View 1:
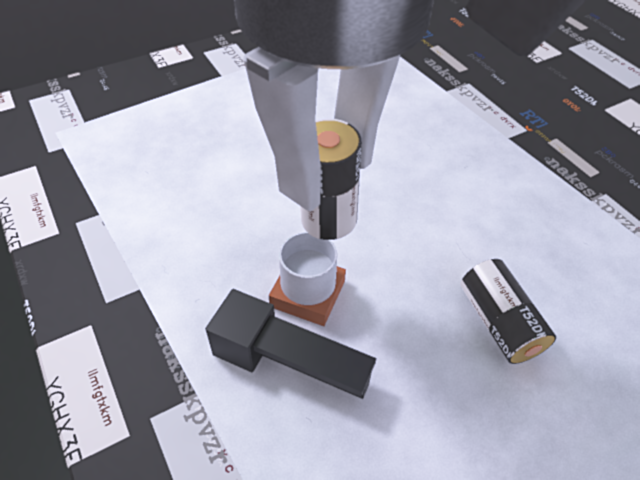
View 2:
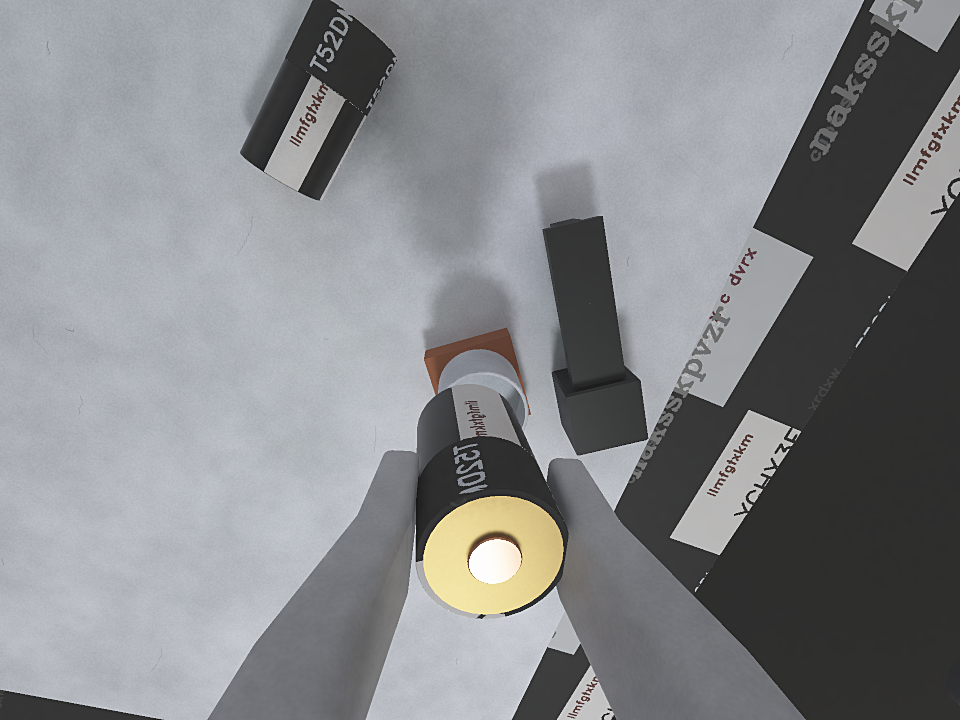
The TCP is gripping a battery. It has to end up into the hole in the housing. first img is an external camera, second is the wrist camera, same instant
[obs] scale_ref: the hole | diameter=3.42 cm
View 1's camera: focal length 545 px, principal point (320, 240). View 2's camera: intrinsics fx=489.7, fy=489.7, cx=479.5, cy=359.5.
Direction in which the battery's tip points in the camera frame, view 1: [0.02, 0.60, 0.80]
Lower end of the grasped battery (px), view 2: (467, 430)
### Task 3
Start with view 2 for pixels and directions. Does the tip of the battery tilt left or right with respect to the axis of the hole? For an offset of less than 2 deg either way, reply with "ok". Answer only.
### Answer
Left
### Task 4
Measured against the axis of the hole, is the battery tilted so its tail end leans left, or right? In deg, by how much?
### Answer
Right, 4 deg
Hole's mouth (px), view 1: (308, 253)
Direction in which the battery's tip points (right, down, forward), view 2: [-0.12, -0.30, 0.95]
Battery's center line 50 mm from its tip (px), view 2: (487, 525)
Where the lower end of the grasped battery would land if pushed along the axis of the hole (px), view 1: (327, 254)
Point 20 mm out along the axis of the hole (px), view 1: (308, 233)
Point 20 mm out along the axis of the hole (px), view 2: (486, 437)
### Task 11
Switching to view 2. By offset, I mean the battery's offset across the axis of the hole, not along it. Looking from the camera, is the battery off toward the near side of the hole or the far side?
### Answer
Near side
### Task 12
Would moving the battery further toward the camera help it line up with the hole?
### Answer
No
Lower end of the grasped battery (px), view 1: (329, 218)
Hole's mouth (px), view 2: (482, 414)
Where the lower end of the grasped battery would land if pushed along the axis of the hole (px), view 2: (464, 392)
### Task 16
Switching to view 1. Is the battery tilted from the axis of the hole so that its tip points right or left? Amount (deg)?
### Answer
Right, 2 deg
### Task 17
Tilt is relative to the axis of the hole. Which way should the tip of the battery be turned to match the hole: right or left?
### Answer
Left
